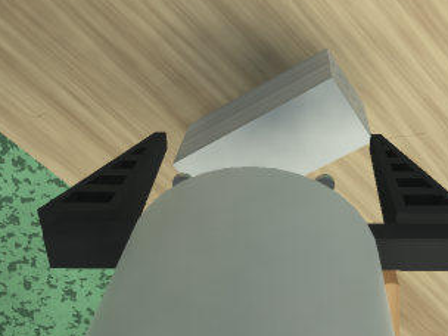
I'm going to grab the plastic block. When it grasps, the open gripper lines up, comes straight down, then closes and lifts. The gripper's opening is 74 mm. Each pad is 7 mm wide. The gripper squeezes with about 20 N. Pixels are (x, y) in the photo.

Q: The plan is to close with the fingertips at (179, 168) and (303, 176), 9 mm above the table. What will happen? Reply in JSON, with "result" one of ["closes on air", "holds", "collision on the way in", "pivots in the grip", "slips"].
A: {"result": "slips"}
